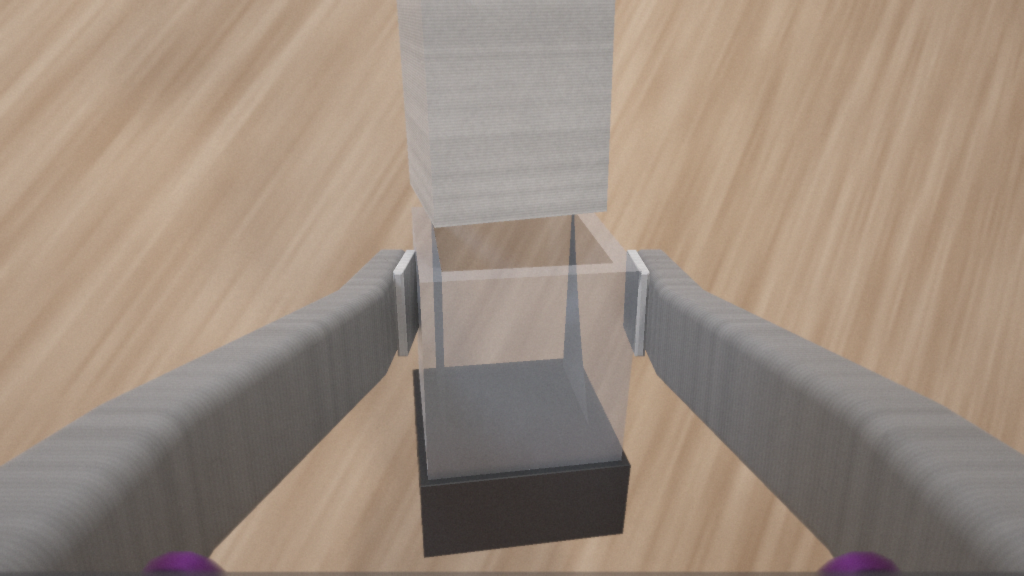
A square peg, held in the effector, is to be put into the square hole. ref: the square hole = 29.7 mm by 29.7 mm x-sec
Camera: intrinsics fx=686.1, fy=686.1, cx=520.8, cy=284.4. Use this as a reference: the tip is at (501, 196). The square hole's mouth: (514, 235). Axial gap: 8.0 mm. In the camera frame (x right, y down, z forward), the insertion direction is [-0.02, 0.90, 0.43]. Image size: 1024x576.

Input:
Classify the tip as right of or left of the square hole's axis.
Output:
left
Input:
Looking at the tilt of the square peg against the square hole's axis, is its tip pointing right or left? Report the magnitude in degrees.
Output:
right, 2°
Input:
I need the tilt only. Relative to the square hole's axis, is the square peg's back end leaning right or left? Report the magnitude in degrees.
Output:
left, 2°
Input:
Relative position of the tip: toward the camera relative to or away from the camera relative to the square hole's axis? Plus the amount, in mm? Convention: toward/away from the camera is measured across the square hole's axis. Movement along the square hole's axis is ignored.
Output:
toward, 0.9 mm
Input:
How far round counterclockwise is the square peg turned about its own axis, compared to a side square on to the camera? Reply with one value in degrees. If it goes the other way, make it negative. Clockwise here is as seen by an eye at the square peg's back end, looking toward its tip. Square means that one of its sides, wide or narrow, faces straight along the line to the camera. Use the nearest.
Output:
14
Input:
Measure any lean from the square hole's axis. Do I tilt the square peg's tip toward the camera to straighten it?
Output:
No.
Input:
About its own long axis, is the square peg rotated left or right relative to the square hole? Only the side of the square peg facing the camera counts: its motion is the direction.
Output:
right
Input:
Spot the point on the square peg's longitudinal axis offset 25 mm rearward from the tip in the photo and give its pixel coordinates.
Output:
(498, 51)
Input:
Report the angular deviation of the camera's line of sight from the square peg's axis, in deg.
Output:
75°
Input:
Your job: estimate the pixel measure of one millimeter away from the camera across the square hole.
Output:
1.9
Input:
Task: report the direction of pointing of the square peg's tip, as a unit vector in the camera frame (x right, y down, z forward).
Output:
[0.01, 0.92, 0.39]
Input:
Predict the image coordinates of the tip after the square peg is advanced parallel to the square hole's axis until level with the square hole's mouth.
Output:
(500, 237)
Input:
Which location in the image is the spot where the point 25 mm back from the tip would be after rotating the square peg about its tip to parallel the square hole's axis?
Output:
(502, 52)
